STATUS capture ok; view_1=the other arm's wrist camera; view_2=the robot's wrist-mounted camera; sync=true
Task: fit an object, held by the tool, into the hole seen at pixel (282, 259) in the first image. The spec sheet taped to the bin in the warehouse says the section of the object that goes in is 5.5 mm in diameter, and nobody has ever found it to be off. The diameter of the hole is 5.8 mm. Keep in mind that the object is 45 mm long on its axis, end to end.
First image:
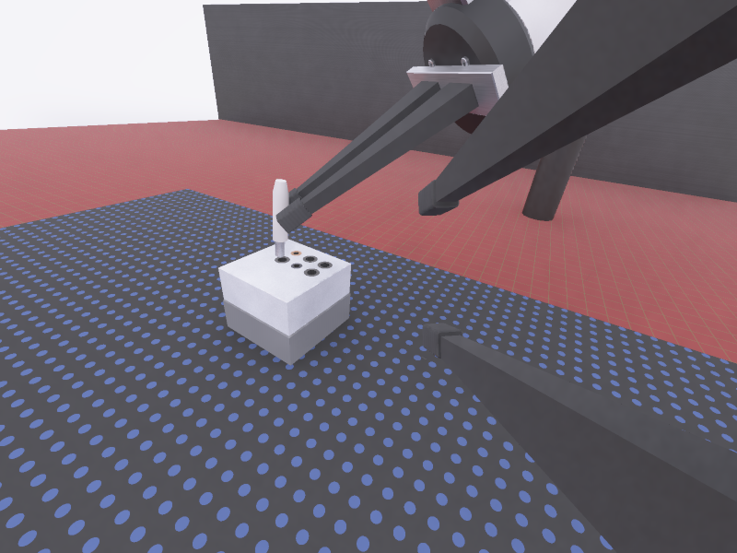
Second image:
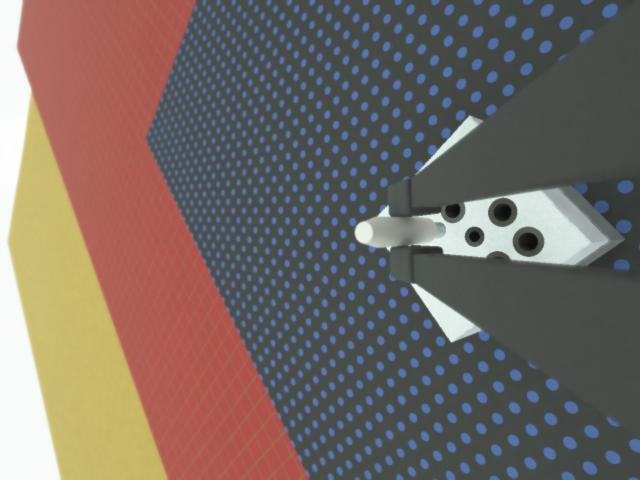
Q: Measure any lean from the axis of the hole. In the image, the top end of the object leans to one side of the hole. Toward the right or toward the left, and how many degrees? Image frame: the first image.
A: Toward the right, 4.0°
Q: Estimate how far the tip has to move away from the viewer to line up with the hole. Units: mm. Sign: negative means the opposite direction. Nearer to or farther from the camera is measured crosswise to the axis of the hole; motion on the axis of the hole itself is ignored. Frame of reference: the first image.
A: +7.0
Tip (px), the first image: (279, 256)
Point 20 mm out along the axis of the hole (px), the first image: (280, 230)
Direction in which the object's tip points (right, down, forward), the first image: [-0.15, 0.86, 0.49]
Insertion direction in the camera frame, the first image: [-0.08, 0.86, 0.50]
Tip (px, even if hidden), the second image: (439, 230)
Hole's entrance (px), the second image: (452, 209)
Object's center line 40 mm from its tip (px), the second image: (374, 232)
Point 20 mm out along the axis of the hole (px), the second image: (422, 208)
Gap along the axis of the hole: 6.3 mm
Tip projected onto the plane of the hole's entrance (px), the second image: (448, 229)
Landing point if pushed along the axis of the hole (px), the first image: (280, 265)
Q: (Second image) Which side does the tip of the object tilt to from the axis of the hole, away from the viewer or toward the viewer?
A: Away
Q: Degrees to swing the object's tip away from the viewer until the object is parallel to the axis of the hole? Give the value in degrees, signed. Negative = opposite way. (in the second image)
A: -4.0
